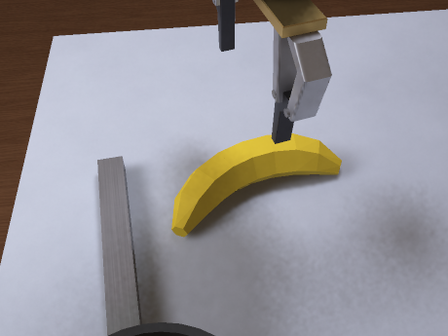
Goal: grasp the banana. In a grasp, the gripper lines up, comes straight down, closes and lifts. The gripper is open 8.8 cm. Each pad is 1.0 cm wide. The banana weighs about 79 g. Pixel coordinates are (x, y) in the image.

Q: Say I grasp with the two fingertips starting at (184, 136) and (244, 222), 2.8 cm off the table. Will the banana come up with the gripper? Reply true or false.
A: false
